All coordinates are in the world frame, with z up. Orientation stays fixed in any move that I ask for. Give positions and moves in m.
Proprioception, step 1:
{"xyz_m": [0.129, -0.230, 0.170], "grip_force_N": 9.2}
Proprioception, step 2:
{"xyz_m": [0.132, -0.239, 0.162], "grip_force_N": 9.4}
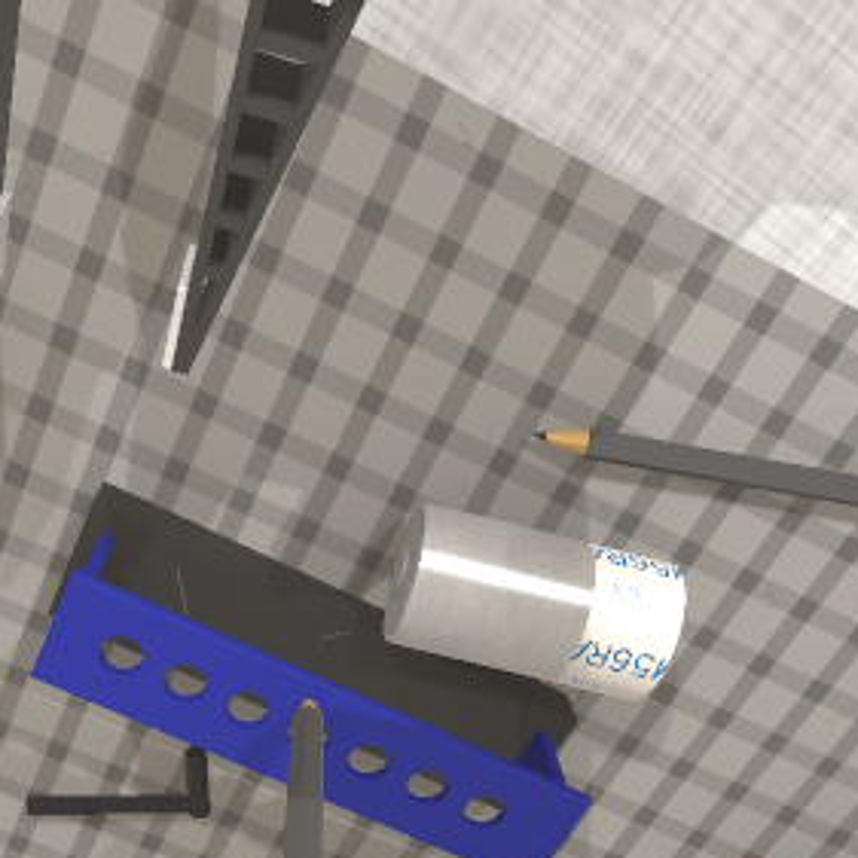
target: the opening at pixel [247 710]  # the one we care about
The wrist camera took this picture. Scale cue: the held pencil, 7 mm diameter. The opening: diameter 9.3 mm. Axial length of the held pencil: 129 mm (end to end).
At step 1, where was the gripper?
[0.129, -0.230, 0.170]
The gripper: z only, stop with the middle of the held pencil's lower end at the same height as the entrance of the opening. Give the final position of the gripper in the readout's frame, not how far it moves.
[0.132, -0.239, 0.162]
